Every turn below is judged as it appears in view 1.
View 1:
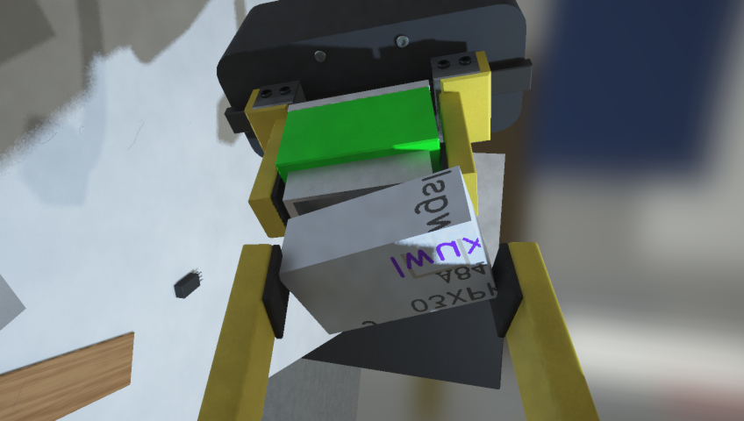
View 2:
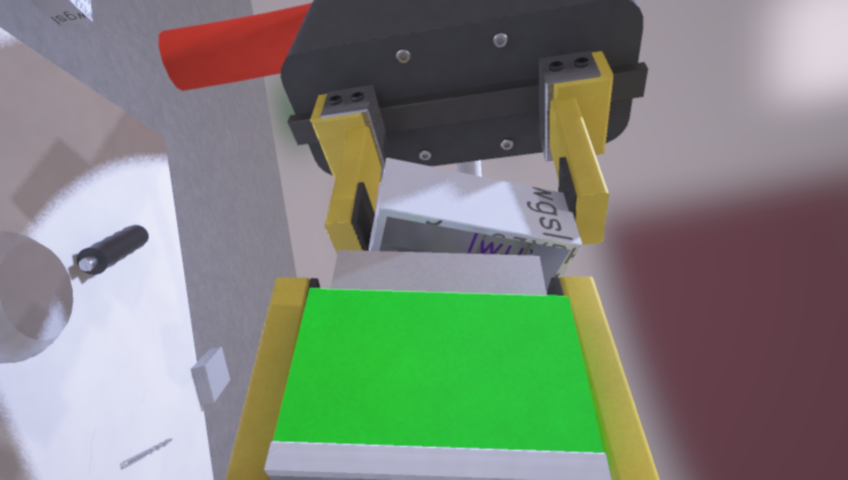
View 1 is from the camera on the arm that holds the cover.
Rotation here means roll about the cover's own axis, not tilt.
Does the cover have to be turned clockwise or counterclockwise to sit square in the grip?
Clockwise
